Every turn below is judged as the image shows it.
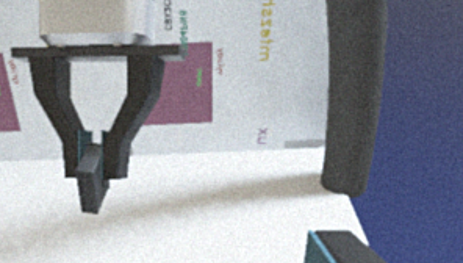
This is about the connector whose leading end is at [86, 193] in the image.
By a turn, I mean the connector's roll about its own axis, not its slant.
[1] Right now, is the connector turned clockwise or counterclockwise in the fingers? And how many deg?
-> clockwise, 6°
